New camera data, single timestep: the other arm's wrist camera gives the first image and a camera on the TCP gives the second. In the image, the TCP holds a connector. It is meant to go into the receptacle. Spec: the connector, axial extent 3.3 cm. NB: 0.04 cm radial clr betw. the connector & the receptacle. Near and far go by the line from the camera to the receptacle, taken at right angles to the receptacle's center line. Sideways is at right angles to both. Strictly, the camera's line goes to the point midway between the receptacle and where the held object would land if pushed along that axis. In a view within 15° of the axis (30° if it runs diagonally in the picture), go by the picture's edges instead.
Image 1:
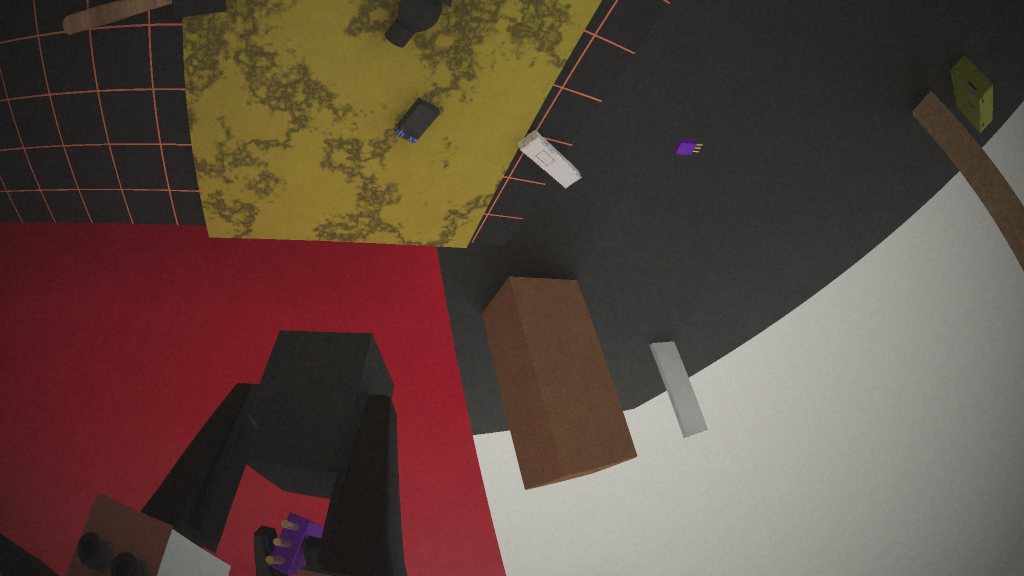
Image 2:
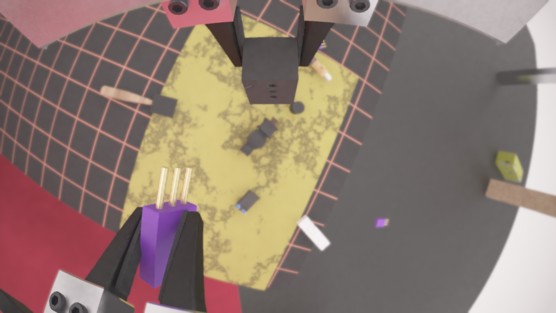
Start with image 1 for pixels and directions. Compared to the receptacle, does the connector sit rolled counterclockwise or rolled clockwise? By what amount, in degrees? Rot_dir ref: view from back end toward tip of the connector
15.0 degrees counterclockwise

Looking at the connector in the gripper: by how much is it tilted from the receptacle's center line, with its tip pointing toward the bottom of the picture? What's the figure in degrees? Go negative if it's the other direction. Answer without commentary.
+1.3

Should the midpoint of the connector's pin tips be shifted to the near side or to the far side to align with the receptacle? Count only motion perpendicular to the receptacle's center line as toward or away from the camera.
Near side

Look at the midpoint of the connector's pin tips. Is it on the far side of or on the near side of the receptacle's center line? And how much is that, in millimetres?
16.0 mm to the far side

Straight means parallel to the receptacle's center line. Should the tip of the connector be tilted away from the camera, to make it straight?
Yes

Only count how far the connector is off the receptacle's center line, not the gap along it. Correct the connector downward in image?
No

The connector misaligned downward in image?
Yes

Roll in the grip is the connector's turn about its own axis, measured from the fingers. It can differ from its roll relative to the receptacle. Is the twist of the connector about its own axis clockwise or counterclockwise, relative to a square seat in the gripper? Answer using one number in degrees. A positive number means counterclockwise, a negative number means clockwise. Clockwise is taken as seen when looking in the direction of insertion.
+15.9
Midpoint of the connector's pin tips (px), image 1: [277, 541]
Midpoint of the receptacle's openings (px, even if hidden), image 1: [341, 443]
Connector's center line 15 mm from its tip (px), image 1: [292, 544]
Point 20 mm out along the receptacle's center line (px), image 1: [372, 479]
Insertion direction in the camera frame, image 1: [0.00, -0.69, -0.72]
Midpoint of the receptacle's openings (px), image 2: [272, 92]
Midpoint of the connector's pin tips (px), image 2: [178, 167]
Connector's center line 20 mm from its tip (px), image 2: [168, 236]
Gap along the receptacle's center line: 27.1 mm
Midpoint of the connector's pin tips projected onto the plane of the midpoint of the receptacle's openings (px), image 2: [186, 72]
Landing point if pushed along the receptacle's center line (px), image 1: [210, 510]

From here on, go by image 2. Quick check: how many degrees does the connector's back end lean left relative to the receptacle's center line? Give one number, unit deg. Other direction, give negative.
+11.5

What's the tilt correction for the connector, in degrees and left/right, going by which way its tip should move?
11.5° left
